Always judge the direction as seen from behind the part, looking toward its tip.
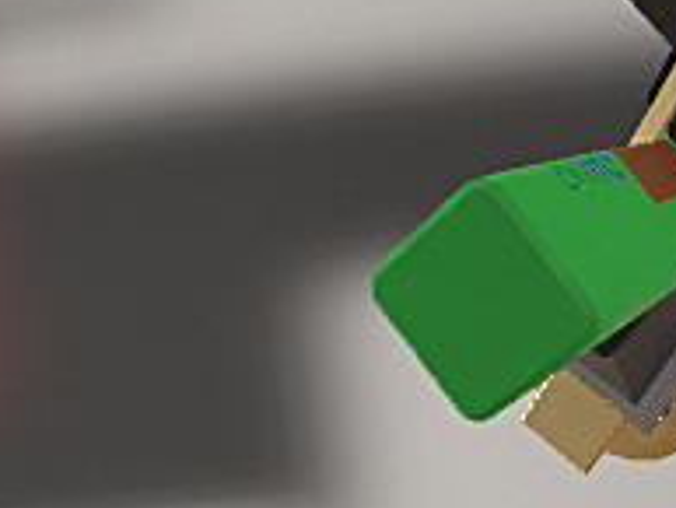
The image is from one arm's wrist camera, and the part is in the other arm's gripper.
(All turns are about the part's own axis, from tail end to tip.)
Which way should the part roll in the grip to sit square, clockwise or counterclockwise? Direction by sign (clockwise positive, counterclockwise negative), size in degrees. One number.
17.2
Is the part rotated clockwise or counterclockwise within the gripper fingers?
Counterclockwise
